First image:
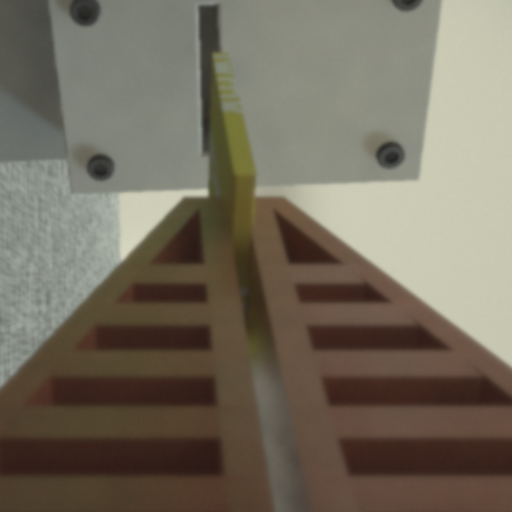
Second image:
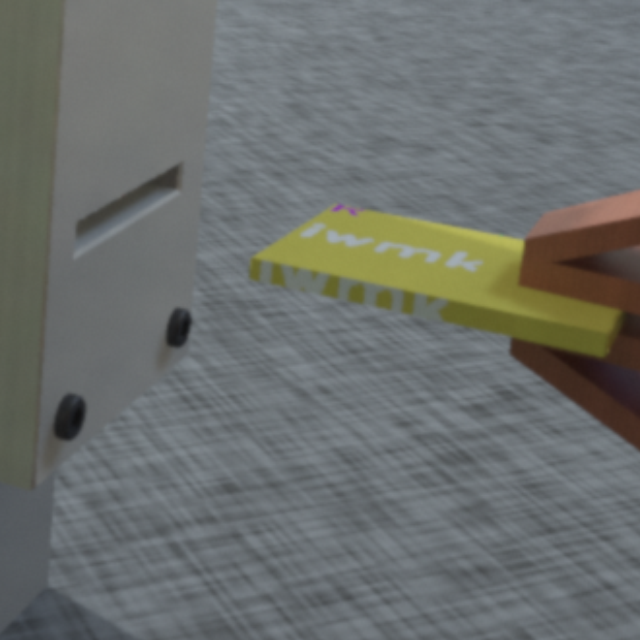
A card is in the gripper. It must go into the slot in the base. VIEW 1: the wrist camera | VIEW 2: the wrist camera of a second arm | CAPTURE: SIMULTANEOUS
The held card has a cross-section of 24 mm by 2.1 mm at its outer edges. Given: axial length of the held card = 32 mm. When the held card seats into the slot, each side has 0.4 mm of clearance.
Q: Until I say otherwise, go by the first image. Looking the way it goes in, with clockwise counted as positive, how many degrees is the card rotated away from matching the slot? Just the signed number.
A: +3

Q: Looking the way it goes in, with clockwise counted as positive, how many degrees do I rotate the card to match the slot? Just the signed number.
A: -3

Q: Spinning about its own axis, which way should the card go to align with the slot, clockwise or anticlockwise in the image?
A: It should go anticlockwise.
